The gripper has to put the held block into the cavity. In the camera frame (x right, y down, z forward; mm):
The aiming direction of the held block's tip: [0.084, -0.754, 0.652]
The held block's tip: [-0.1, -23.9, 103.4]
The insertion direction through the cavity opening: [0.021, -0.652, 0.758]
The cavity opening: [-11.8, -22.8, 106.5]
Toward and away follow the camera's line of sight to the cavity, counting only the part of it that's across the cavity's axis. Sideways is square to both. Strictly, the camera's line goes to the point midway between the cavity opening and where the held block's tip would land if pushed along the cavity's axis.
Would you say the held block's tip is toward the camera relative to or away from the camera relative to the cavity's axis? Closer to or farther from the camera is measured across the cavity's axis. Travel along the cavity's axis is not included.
toward

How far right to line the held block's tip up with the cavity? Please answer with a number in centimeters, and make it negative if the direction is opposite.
-1.11

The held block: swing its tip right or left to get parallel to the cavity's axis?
left

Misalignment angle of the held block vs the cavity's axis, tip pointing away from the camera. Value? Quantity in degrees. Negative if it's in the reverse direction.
-9
